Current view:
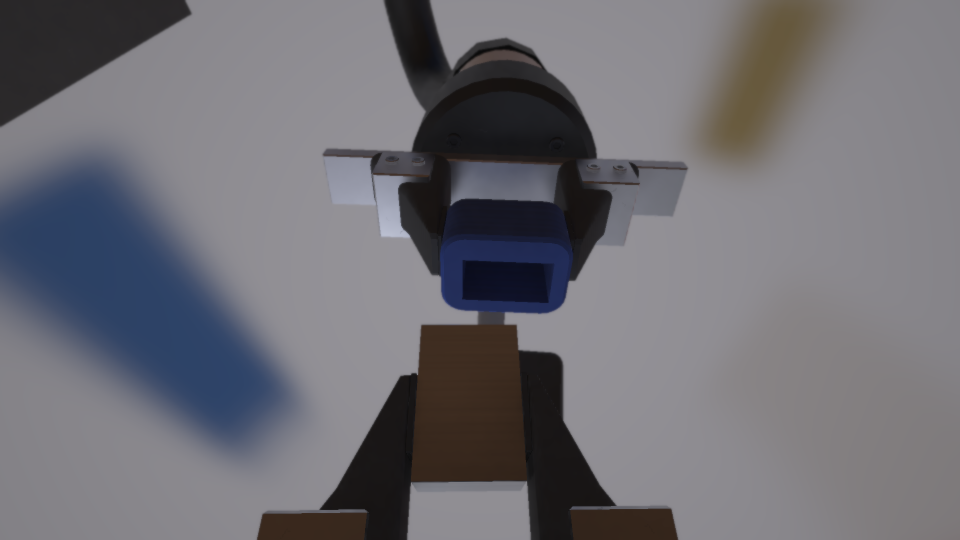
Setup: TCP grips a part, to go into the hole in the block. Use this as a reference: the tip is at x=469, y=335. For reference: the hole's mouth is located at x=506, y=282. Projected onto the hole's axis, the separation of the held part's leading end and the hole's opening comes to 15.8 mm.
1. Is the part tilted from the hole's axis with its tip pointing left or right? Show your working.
Tip at x=469, y=335
30 mm back along its center line: x=469, y=475
If it were straight, that would be at x=460, y=454
The difference has a component of 7.1 px right
At about 5.34 px/mm, that's 7.1 / 5.34 = 1.3 mm
Its back end leans asin(1.3 / 30) = 2° that way, so its tip points left
So: left
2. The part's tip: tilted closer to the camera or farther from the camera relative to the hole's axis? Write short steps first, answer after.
If it were straight, the part would be seen about 45° from end-on
It's seen about 64° from end-on
Its back end leans 64 - 45 = 19° farther from the camera, so its tip points closer to the camera
So: closer
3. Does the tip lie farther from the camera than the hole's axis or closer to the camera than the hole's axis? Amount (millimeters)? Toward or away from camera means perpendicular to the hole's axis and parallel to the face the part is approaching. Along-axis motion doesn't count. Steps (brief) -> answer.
Tip at x=469, y=335, hole at x=506, y=282
Gap along the axis ≈ 15.8 mm
Pushed straight in, it lands at x=472, y=292
Its miss has a component of 10.6 px farther from the camera
Scale that way ≈ 3.04 px/mm
Offset = 10.6 / 3.04 = 3.5 mm
So: farther, 3.5 mm
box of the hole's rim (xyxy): [462, 260, 554, 303]
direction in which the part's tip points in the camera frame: [-0.01, -0.83, 0.56]
